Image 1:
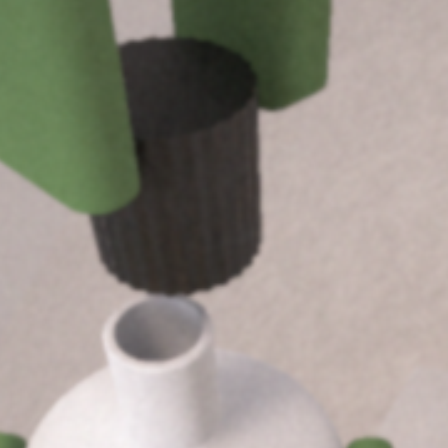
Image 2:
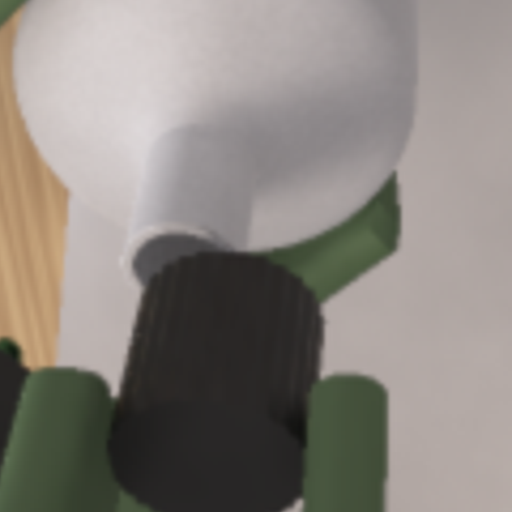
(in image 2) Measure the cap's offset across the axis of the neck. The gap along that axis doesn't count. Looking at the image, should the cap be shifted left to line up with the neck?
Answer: Yes
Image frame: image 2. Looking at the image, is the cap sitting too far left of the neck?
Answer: No
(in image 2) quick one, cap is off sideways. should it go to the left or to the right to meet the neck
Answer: to the left
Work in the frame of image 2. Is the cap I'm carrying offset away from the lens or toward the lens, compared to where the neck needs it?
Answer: It's offset toward the lens.
